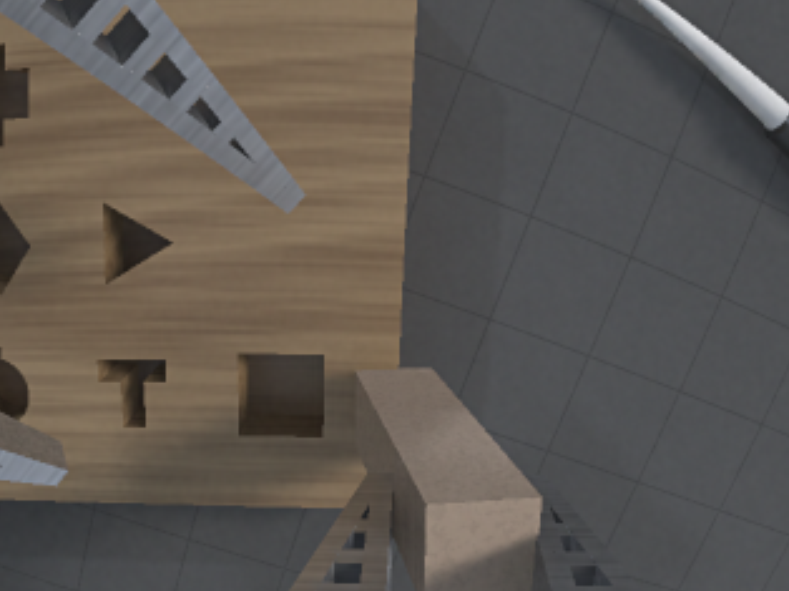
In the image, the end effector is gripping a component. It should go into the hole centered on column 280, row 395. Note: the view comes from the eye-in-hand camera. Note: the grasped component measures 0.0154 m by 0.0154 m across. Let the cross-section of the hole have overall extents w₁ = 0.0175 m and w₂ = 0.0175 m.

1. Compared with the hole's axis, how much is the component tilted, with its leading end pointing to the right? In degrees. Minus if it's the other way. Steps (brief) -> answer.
Leading end at [393, 406]
50 mm back along its center line: [452, 505]
If it were straight, that would be at [404, 510]
The difference has a component of 47.5 px to the right
At about 6.74 px/mm, that's 47.5 / 6.74 = 7.0 mm
Its rear end leans asin(7.0 / 50) = 8° that way, so its leading end points to the left
Answer: -8
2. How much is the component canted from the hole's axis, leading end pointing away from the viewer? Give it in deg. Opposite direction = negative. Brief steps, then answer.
Leading end at [393, 406]
50 mm back along its center line: [452, 505]
If it were straight, that would be at [404, 510]
The difference has a component of 7.7 px toward the viewer
At about 6.21 px/mm, that's 7.7 / 6.21 = 1.2 mm
Its rear end leans asin(1.2 / 50) = 1° that way, so its leading end points away from the viewer
Answer: 1
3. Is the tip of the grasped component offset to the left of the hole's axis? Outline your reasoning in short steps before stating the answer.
Leading end at [393, 406], hole at [280, 395]
Gap along the axis ≈ 2.4 mm
Pushed straight in, it lands at [392, 402]
Its miss has a component of 112.1 px to the right
Scale that way ≈ 4.92 px/mm
Offset = 112.1 / 4.92 = 22.8 mm
Answer: No
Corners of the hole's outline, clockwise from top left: [237, 353], [324, 354], [323, 437], [239, 435]
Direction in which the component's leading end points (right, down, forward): [-0.22, -0.36, 0.91]
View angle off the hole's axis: 18°
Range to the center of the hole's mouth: 17.7 cm
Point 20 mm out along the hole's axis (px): [271, 428]
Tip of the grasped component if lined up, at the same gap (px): [279, 399]
